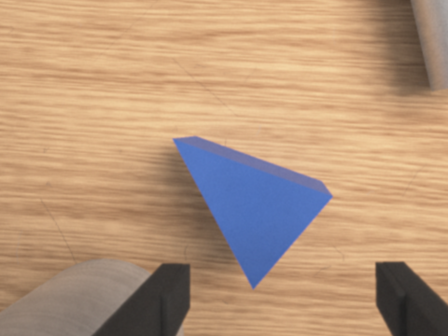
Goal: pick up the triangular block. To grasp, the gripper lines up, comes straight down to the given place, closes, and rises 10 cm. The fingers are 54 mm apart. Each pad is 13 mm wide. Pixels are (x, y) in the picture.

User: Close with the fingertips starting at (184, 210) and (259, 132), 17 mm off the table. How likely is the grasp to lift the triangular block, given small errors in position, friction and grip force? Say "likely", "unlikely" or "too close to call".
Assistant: likely
